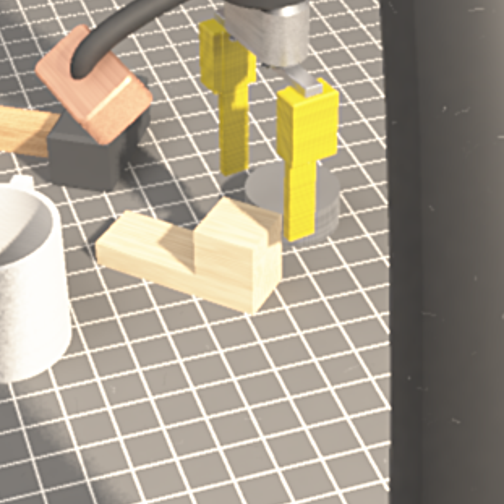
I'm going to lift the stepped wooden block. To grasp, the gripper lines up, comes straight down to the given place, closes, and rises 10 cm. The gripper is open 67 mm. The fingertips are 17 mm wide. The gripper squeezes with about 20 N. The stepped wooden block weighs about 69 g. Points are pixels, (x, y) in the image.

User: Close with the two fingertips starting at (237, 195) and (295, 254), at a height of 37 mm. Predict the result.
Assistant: It slips out as the fingers close.
